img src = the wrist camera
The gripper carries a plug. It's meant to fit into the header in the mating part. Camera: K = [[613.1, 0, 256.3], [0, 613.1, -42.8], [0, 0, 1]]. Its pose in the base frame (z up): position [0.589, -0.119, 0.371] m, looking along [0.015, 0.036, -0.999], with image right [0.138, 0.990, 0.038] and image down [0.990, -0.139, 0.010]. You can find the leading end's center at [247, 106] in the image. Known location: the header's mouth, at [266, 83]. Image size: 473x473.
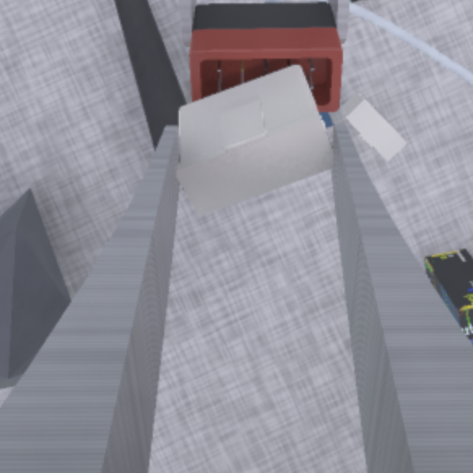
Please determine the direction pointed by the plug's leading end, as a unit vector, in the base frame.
[-0.41, -0.02, -0.91]

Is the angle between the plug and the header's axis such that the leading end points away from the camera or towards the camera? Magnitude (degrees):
Away, 1°

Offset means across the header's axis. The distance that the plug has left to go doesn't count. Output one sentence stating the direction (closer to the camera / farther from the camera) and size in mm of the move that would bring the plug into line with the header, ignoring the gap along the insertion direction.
Move it 5.8 mm closer to the camera.

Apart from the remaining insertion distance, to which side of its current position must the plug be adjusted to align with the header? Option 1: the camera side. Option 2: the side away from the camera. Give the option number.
1

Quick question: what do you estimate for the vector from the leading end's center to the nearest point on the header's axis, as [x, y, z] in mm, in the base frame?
[-4.7, 5.4, 2.6]

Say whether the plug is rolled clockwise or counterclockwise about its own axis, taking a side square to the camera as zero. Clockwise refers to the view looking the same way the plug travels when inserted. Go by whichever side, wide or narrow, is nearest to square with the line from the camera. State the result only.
Counterclockwise

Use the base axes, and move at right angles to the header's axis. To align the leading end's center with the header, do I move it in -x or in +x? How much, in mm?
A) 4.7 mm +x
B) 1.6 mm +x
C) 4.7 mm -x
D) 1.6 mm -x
C

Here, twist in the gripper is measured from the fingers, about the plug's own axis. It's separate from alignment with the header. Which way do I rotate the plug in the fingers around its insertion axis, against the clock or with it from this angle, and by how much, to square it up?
With the clock, 20°

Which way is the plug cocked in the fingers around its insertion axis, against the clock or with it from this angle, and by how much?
Against the clock, 20°

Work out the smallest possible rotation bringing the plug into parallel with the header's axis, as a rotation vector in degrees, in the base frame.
[5, 0, -2]

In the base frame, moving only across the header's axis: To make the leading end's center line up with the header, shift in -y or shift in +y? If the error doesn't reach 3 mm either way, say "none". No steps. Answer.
+y

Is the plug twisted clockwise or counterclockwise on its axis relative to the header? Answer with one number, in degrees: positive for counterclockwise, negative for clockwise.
20

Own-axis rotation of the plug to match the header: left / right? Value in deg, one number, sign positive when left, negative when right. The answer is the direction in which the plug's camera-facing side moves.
-20
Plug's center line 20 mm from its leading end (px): [256, 161]
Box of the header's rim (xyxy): [199, 57, 333, 107]
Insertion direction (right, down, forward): [-0.02, -0.43, 0.90]
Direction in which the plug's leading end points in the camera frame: [-0.11, -0.41, 0.90]
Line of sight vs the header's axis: 37°
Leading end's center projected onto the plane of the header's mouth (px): [247, 101]
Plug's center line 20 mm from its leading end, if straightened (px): [248, 163]
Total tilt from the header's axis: 5°
